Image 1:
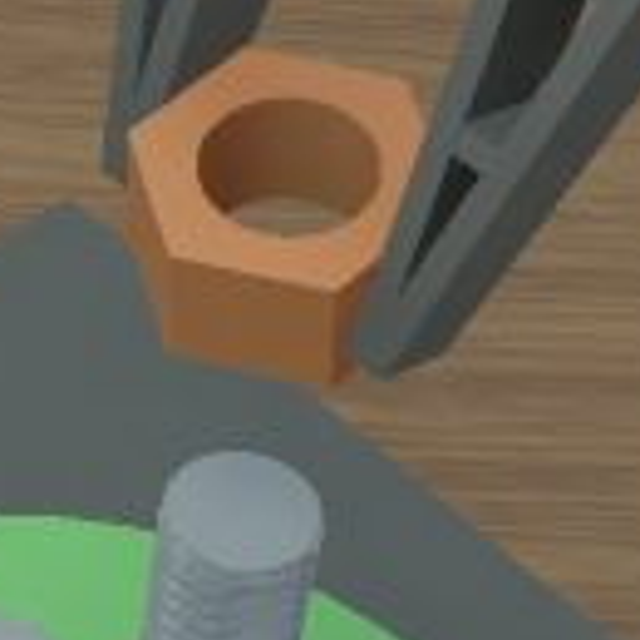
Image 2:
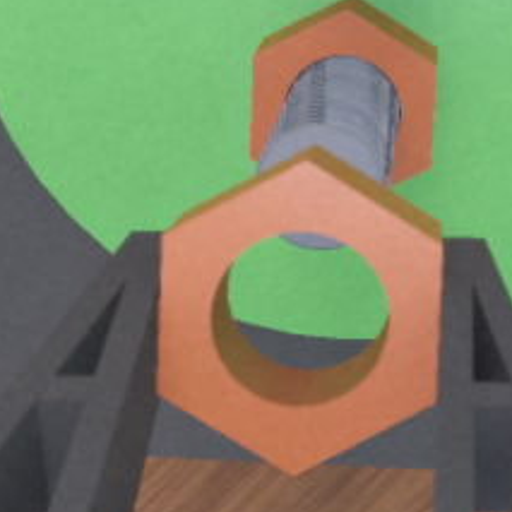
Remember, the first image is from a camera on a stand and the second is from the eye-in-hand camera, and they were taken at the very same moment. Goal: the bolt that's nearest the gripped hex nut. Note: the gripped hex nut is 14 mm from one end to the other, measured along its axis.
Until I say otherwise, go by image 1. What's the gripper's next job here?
Swing the gripped hex nut's back end 5° right and 6° away from the camera, pivoting on its leading end. Move the gripped hex nut 2.4 mm toward the camera. Then slide it straight on.
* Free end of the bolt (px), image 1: (243,508)
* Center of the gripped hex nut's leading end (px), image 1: (285,267)
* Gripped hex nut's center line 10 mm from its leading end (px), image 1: (288,193)
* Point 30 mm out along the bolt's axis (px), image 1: (284,282)
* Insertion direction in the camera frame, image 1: [-0.09, 0.72, 0.69]
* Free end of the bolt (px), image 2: (319,189)
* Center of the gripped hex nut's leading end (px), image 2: (310,289)
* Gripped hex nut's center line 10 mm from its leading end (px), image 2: (303,311)
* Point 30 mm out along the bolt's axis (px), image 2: (295,272)
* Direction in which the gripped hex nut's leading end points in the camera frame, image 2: [-0.05, -0.07, 1.00]
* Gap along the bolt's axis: 29.5 mm
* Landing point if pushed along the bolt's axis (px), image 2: (332,205)
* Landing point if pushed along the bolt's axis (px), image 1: (245,489)
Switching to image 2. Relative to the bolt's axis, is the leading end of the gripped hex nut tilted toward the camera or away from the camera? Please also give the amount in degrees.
Away, 8°
